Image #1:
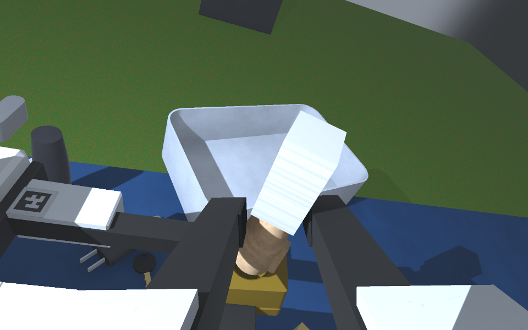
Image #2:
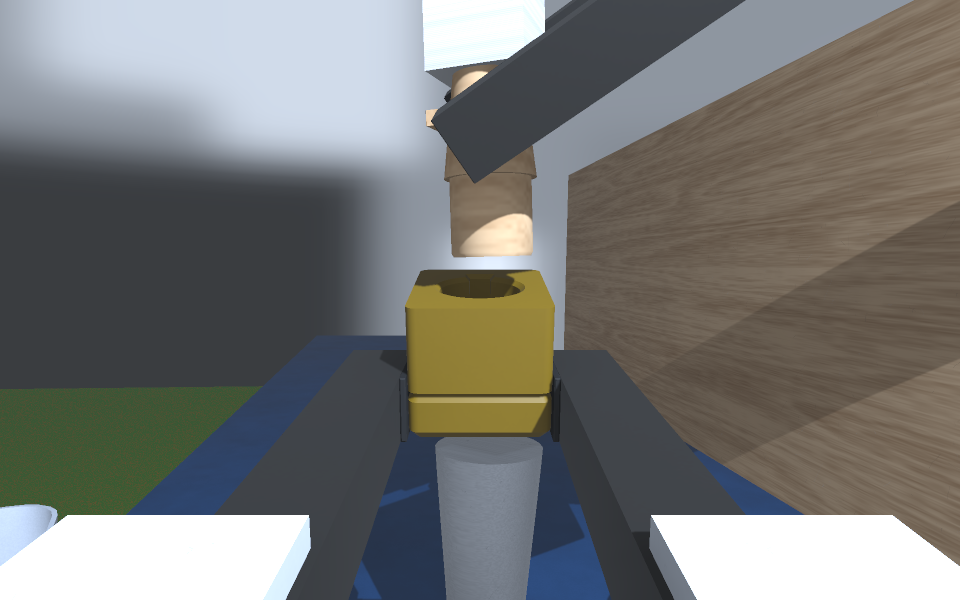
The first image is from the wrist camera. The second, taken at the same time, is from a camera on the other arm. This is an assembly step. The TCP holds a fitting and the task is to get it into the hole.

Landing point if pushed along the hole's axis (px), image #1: (250, 265)
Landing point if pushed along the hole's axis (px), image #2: (492, 286)
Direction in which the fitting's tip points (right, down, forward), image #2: [0.03, 1.00, 0.07]
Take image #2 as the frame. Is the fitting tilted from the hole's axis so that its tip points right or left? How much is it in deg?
Right, 2°
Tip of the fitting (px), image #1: (252, 258)
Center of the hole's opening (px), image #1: (251, 260)
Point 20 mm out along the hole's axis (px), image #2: (479, 191)
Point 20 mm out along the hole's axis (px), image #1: (255, 236)
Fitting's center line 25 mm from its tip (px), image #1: (269, 225)
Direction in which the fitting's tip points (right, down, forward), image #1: [-0.31, 0.71, 0.63]
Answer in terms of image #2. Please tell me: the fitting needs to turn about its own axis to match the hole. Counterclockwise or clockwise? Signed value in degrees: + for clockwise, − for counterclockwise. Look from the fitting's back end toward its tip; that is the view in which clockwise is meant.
-20
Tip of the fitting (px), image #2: (492, 256)
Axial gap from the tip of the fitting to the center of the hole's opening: 7 mm
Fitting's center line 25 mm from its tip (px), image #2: (489, 134)
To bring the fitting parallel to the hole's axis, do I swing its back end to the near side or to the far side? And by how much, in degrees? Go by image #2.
Near side, 11°
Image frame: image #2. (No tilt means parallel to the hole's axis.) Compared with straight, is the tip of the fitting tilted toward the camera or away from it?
The tip is tilted 11° toward the camera.
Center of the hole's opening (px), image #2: (479, 286)
